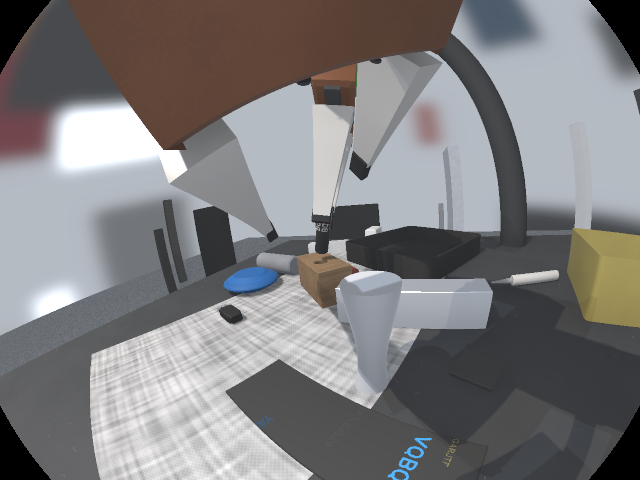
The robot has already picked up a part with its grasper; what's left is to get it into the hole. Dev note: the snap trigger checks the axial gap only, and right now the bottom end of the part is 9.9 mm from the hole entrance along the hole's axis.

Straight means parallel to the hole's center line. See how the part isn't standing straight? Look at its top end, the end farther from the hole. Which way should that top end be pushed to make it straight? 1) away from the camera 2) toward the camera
1

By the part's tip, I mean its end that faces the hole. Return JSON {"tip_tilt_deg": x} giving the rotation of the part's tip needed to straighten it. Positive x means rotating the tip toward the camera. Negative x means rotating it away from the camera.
{"tip_tilt_deg": 21}

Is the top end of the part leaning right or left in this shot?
Right.

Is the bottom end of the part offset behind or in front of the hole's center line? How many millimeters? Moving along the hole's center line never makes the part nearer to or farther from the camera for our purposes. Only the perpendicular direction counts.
Can't tell exactly from this view: somewhere between 0.0 mm and 16.0 mm behind. A closer look or another angle would help.

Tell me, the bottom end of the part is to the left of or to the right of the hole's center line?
right

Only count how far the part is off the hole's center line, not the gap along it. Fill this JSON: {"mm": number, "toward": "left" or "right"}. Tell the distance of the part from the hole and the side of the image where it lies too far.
{"mm": 1.8, "toward": "right"}

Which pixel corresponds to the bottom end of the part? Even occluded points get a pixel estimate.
(321, 250)

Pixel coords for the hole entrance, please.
(321, 261)

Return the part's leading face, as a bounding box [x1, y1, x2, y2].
[314, 247, 328, 254]

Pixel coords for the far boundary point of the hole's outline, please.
(320, 259)

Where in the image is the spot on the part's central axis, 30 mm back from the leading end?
(323, 226)

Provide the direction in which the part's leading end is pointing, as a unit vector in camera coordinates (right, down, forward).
[-0.07, 0.85, 0.52]

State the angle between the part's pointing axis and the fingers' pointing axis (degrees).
38°

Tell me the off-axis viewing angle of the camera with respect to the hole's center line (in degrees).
73°

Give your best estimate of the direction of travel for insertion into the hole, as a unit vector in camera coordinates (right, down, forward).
[0.11, 0.97, 0.20]

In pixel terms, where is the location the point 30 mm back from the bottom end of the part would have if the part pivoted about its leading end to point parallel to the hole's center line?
(318, 223)

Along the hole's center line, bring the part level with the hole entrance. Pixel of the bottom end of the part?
(322, 259)
